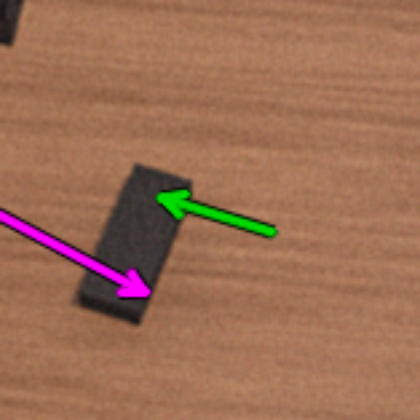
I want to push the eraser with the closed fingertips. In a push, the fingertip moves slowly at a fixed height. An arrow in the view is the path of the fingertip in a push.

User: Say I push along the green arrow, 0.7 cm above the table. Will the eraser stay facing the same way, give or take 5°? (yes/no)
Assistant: no
